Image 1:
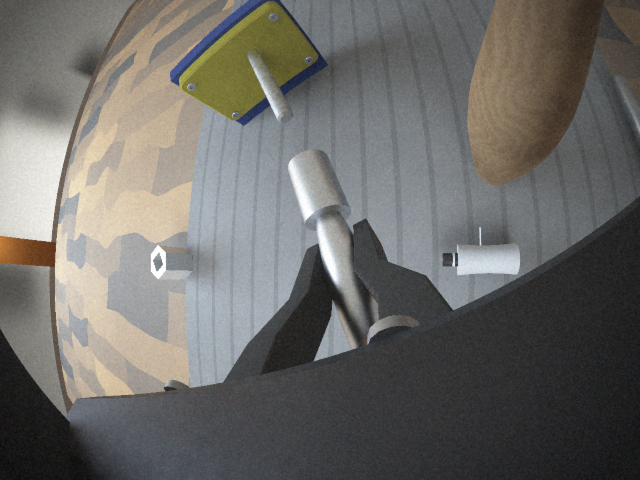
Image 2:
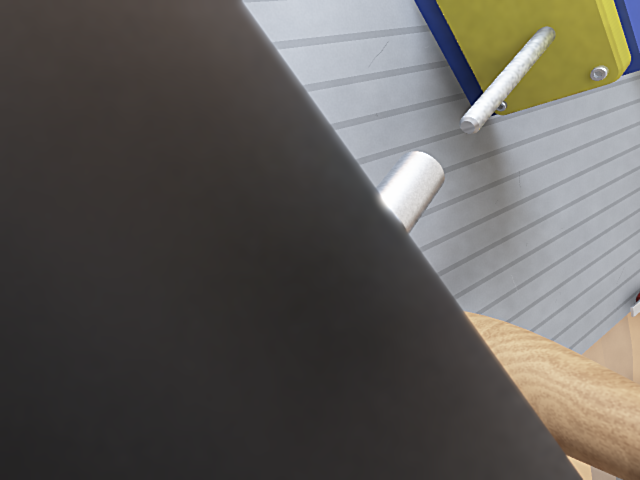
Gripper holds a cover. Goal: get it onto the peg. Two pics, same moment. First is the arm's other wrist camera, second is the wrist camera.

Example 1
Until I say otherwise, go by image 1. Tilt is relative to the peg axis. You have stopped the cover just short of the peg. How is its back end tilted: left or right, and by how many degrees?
Left, 4.0°
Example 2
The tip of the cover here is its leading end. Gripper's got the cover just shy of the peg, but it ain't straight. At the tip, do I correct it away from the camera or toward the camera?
Toward
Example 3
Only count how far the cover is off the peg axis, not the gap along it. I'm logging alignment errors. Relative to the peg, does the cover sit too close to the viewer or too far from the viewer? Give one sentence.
It sits too far from the viewer.
